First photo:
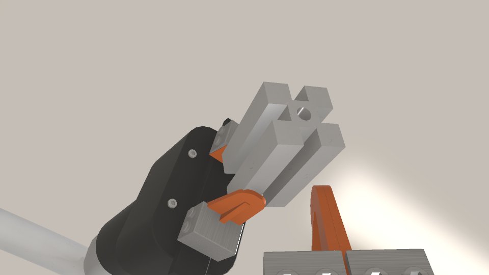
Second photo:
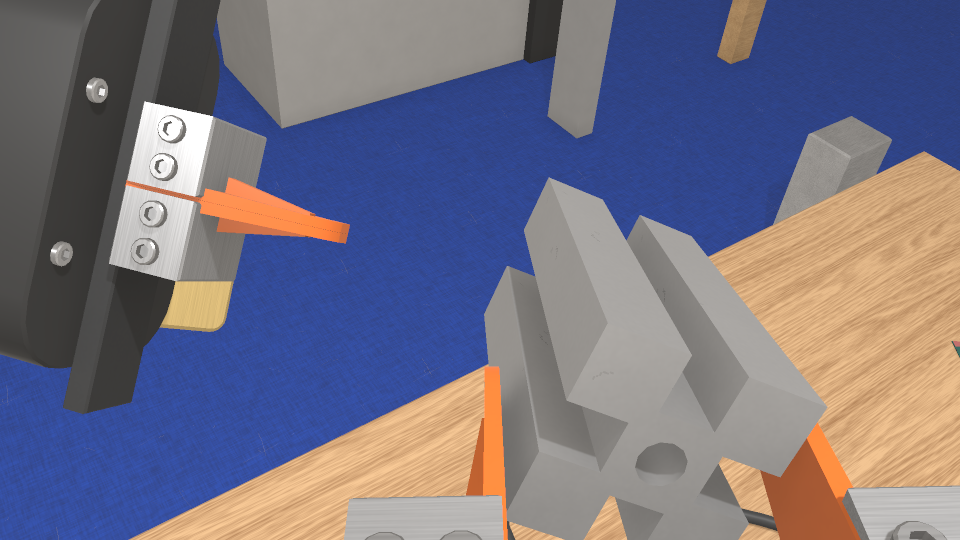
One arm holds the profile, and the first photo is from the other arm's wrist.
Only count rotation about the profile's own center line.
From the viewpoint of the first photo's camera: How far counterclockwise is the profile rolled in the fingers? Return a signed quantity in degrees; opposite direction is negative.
24

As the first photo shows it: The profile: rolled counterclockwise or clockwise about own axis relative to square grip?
Counterclockwise
